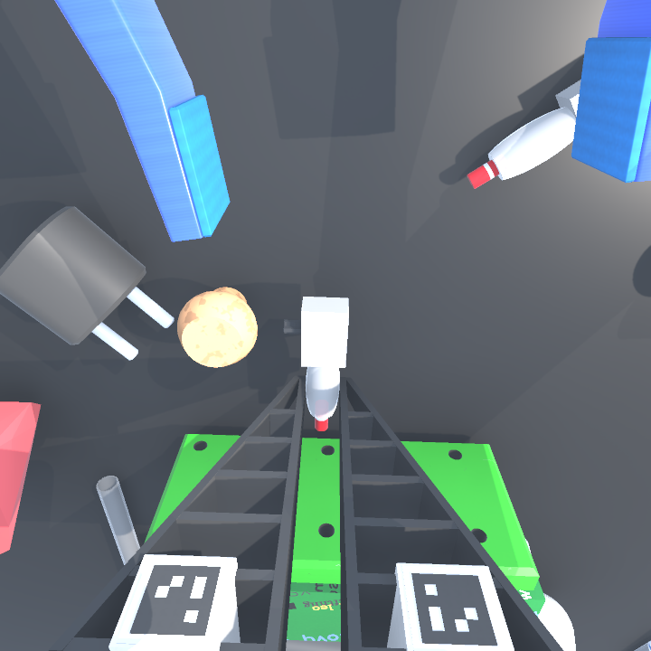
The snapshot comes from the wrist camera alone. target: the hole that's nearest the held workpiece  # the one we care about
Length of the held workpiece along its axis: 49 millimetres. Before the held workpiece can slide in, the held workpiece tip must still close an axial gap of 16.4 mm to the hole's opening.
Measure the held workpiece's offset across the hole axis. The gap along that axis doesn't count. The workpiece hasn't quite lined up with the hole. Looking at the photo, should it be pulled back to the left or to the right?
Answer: It should be pulled back to the right.
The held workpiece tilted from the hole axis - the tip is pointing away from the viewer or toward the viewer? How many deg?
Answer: 0 degrees
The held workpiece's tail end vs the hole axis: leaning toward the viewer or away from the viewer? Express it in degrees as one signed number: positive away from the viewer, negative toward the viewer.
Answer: 0
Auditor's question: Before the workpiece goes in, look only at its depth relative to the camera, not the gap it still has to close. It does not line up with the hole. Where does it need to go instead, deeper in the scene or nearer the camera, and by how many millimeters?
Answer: Deeper in the scene, 5.2 mm
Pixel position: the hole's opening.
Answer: (327, 450)
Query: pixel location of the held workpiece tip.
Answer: (321, 427)
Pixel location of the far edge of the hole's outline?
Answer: (328, 445)
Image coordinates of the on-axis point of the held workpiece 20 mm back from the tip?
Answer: (322, 381)
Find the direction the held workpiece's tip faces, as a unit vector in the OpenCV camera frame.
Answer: [-0.03, 0.86, 0.51]
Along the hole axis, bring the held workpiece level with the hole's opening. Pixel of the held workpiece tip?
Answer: (320, 460)
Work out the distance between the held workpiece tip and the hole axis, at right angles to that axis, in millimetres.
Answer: 5.9 mm
